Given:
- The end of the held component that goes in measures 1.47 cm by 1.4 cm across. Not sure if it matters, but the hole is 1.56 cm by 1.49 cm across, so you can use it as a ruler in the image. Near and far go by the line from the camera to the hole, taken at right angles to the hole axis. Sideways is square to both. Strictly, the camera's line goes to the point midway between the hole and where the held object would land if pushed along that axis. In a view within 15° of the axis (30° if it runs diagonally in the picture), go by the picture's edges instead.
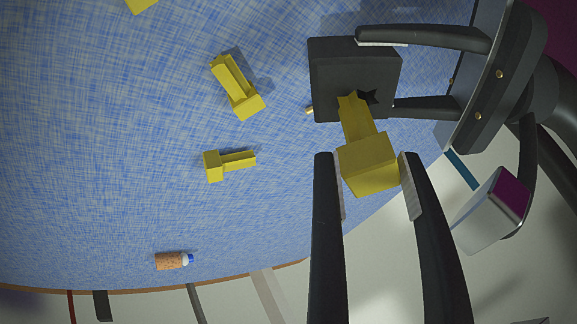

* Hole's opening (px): [365, 99]
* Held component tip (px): [350, 102]
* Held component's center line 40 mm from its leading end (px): [371, 171]
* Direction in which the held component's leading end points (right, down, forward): [-0.04, -0.81, 0.58]
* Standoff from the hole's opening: 2 mm
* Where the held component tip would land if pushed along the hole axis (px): [349, 100]
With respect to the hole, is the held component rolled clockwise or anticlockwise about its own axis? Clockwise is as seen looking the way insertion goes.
Anticlockwise
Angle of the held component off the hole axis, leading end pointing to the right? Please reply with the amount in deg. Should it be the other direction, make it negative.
-1
